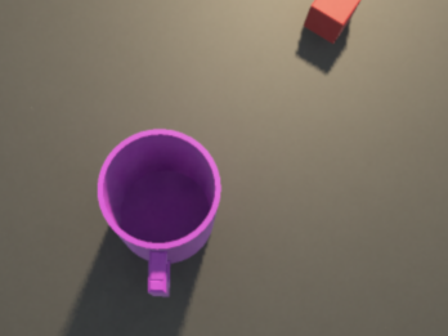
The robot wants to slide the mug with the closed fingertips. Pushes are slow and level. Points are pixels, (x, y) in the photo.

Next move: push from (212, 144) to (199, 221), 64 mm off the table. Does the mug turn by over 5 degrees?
Yes.
